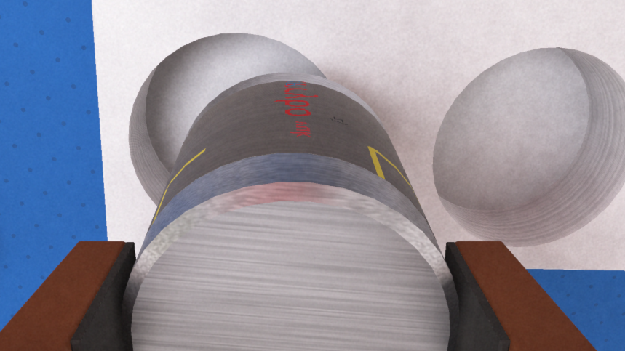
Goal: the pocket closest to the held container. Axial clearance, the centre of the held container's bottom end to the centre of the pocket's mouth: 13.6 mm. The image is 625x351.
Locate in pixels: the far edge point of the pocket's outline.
[244, 241]
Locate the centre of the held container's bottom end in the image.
[287, 175]
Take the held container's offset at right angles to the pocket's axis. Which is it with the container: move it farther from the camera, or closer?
Move it closer to the camera, 4.5 mm.
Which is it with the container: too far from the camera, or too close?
Too far from the camera, 4.5 mm.
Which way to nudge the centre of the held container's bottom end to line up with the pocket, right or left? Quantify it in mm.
12.2 mm left
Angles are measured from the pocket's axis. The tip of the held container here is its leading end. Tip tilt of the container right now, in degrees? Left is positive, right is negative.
-3°
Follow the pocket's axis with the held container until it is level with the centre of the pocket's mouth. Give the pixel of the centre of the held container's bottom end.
[284, 157]
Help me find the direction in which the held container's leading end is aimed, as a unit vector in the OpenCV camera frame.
[-0.01, -0.44, 0.90]
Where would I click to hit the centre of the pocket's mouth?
[238, 144]
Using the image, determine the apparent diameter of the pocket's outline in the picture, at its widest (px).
218
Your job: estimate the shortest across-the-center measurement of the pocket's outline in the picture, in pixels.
207
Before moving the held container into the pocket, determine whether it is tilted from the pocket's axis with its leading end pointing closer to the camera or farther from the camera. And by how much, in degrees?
4° closer
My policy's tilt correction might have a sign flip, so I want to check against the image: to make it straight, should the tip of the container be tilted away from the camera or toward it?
The tip should be tilted away from the camera.
